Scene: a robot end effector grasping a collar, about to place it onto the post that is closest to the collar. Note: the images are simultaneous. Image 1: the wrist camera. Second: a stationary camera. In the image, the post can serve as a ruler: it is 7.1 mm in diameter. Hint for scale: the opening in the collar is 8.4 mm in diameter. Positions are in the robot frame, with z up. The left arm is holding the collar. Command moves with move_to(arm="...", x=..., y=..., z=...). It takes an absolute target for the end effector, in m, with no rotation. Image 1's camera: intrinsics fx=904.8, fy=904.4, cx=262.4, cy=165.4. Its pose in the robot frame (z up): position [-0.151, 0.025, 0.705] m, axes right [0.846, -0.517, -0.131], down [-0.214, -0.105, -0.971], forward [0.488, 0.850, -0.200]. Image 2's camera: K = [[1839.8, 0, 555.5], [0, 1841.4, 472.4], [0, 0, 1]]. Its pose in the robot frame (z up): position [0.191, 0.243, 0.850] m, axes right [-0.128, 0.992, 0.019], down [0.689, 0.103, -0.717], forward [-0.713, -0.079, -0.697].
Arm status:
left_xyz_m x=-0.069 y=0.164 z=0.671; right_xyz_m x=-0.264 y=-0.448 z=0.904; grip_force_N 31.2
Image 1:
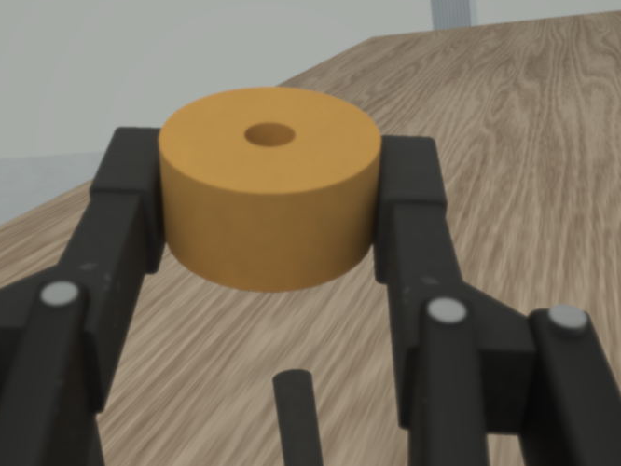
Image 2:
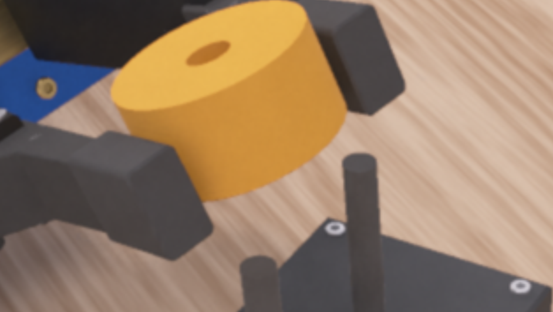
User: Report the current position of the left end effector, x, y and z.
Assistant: x=-0.069 y=0.164 z=0.671
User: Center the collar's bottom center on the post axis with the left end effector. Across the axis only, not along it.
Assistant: move_to(arm="left", x=-0.069, y=0.162, z=0.671)
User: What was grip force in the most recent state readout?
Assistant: 31.2 N
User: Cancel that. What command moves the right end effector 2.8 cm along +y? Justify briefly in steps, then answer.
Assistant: Now at x=-0.264 y=-0.448 z=0.904
Move by x=0.000 y=0.028 z=0.000
x: -0.264 + 0.000 = -0.264
y: -0.448 + 0.028 = -0.420
z: 0.904 + 0.000 = 0.904
Answer: move_to(arm="right", x=-0.264, y=-0.420, z=0.904)
